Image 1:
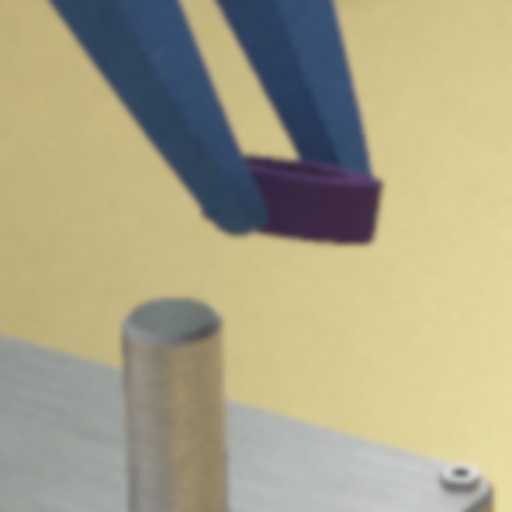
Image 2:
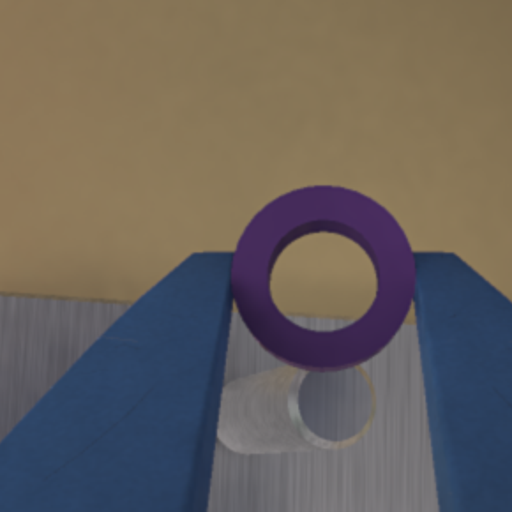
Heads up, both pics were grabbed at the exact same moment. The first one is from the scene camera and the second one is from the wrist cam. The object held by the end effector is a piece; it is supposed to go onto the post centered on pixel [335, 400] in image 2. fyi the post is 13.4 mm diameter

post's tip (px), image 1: [171, 315]
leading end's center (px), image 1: [287, 229]
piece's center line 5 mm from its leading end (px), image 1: [293, 191]
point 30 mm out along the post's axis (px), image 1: [163, 104]
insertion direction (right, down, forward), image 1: [0.01, 0.94, 0.35]
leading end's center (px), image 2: [323, 284]
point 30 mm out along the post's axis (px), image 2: [428, 385]
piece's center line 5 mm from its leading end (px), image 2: [323, 278]
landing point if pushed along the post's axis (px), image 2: [291, 299]
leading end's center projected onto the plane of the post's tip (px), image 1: [289, 319]
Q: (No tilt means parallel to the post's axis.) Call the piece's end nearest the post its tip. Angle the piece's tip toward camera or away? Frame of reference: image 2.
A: toward
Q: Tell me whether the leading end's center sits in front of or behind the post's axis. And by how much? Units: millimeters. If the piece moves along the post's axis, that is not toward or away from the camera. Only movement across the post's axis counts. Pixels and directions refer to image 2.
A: 2.0 mm in front
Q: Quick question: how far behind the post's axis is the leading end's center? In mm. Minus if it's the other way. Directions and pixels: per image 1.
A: -2.6
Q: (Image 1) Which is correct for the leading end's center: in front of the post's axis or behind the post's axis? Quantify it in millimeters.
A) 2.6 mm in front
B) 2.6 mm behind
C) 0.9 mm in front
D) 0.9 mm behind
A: A
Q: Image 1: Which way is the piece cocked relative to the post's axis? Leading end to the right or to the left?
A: left
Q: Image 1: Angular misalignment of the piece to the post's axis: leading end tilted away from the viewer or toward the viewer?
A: toward
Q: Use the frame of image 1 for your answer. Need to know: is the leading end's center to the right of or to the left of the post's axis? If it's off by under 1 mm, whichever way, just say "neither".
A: right
